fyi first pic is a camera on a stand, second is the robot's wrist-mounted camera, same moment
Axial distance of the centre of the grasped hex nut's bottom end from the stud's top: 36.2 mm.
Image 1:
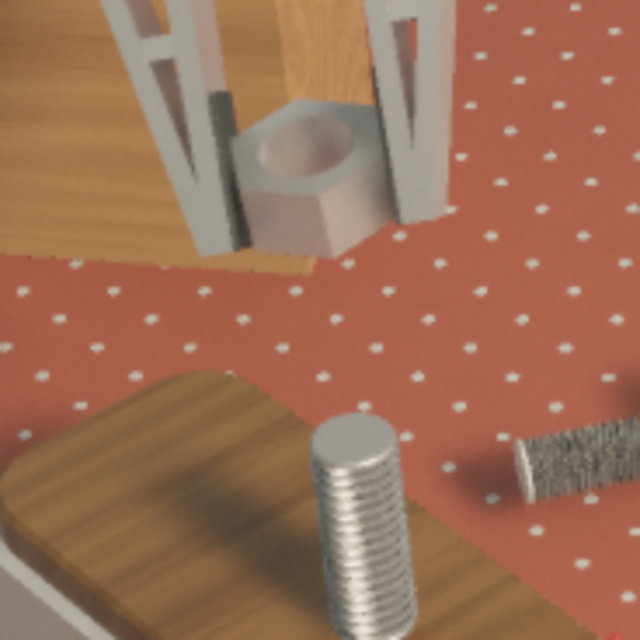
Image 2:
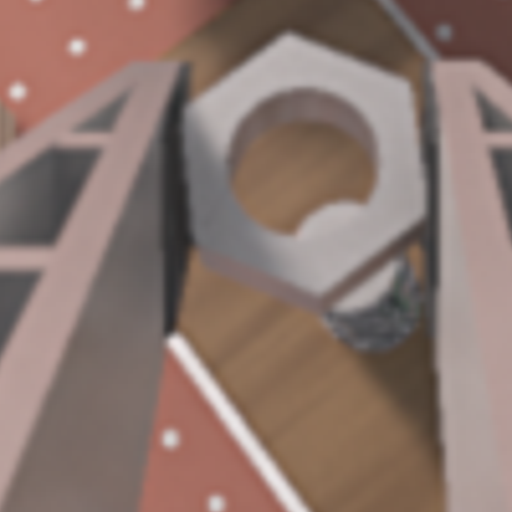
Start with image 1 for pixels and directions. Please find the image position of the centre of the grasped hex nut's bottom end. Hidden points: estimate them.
[323, 210]
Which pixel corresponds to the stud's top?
[352, 438]
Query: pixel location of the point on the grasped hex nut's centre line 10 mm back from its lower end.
[307, 148]
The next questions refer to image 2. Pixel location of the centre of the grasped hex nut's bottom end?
[306, 190]
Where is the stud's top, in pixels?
[345, 256]
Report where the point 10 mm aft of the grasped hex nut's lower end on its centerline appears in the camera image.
[303, 161]
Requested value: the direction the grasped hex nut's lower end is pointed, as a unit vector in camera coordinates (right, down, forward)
[0.00, 0.37, 0.93]
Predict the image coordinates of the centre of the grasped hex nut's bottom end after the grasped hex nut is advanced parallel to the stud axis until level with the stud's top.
[349, 262]
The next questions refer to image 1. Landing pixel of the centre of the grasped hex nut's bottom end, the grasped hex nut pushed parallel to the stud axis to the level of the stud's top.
[349, 435]
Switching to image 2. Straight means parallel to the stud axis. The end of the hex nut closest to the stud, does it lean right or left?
It leans left.
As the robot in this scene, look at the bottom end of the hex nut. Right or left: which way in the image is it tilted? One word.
left
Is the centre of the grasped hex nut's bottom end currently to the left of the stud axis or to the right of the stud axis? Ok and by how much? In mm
0.4 mm right
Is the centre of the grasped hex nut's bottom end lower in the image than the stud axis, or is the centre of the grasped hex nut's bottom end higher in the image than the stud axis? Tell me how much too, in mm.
0.6 mm lower
